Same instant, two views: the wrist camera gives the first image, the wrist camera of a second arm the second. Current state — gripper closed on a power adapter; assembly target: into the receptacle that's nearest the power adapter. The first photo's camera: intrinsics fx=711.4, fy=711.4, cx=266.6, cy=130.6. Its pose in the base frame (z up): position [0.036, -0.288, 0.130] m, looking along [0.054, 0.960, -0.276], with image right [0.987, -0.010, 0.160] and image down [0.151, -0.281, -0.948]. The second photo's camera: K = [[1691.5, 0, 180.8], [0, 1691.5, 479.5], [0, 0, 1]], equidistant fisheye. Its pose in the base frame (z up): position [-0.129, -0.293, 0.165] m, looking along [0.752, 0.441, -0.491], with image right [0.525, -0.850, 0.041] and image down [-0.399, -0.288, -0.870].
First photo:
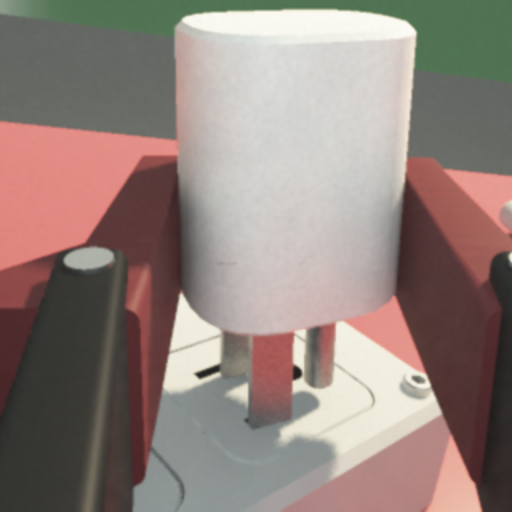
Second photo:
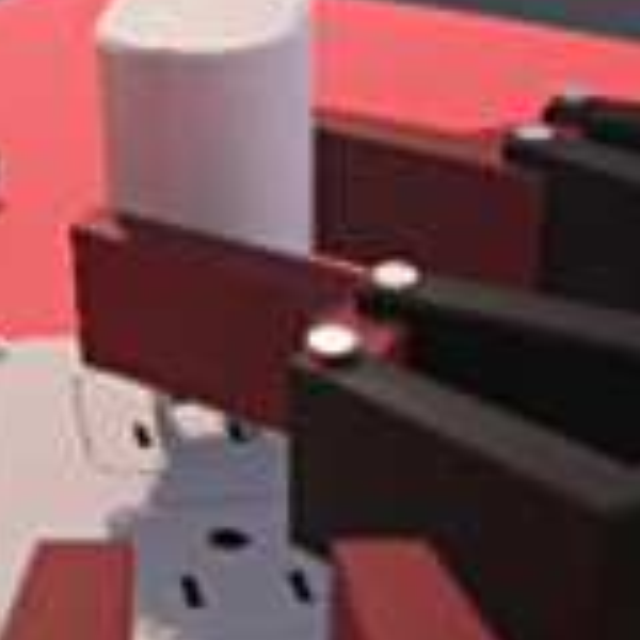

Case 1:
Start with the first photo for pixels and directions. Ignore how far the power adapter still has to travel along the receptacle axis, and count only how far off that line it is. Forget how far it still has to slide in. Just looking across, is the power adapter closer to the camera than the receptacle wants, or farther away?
closer
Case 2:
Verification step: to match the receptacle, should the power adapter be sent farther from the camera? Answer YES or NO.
YES
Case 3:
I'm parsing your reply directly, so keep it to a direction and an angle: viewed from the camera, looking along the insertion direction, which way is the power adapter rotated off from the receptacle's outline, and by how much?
clockwise 20°
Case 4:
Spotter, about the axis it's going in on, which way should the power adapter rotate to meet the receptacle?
Counterclockwise
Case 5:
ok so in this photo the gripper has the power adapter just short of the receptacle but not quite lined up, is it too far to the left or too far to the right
too far to the right
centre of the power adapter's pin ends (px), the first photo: [284, 390]
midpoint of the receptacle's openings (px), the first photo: [261, 382]
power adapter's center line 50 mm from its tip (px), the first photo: [293, 76]
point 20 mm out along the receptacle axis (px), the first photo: [282, 271]
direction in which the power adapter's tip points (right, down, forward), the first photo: [-0.02, 0.96, 0.28]
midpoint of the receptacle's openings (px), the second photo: [182, 416]
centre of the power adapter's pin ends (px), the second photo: [217, 404]
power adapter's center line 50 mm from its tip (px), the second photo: [206, 62]
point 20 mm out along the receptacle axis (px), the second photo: [189, 280]
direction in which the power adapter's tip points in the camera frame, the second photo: [0.04, 0.81, 0.59]
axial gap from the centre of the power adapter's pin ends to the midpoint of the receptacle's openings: 1.5 mm
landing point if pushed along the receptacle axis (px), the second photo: [216, 413]
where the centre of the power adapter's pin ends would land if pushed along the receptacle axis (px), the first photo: [283, 398]
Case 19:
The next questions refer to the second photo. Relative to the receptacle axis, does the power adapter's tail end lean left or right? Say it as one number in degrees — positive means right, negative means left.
-4
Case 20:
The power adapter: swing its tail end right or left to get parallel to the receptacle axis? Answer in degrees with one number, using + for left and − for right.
-4
